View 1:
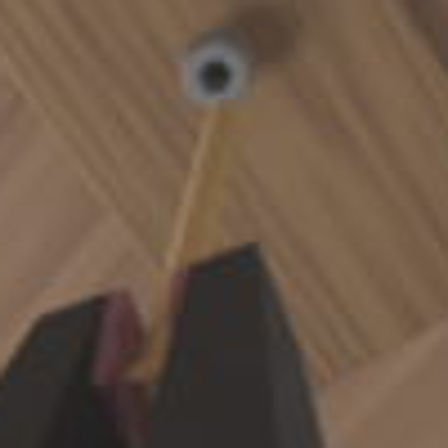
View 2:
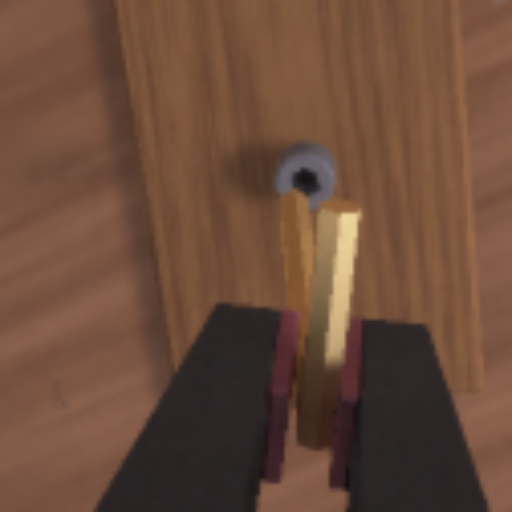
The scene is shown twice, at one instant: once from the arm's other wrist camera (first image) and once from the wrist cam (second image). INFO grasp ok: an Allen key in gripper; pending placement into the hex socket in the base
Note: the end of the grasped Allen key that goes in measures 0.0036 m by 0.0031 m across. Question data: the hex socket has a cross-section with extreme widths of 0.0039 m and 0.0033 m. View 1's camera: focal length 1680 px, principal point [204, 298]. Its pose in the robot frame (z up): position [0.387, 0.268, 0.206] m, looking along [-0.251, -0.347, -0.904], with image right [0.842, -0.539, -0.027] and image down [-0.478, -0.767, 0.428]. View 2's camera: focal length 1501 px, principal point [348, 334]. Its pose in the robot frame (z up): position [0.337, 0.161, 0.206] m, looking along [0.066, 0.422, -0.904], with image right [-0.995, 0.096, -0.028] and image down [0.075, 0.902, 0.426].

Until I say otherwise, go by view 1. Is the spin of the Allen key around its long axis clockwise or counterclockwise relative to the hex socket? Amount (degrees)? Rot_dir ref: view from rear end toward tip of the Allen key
Hard to tell from this view: somewhere between 30 degrees clockwise and 4 degrees counterclockwise. A closer look or another angle would help.
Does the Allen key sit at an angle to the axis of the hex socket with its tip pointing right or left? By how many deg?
Right, 4 degrees
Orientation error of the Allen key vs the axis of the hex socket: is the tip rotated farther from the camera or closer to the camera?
Closer
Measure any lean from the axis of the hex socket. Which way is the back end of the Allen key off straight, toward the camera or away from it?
Away from the camera, by 3°.
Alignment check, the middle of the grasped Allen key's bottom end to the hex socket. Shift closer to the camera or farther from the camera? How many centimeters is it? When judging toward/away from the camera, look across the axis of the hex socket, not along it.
Closer, 0.07 cm
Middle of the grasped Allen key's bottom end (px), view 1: [225, 113]
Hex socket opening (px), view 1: [216, 76]
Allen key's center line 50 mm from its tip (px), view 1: [163, 357]
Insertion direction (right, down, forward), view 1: [0.03, -0.43, 0.90]
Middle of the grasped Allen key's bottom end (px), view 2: [293, 202]
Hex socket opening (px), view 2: [304, 183]
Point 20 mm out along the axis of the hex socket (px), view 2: [294, 243]
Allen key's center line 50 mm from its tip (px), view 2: [313, 396]
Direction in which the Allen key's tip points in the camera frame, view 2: [-0.07, -0.41, 0.91]
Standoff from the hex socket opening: 1.01 cm
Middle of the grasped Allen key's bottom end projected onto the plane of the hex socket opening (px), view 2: [298, 173]
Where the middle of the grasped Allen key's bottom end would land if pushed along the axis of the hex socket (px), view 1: [226, 83]
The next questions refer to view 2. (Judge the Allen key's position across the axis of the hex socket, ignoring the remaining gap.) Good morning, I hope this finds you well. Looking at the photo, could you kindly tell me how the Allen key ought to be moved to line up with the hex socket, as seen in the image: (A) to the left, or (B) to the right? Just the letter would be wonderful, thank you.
B
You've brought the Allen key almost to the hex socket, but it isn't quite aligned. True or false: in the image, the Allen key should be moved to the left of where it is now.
False
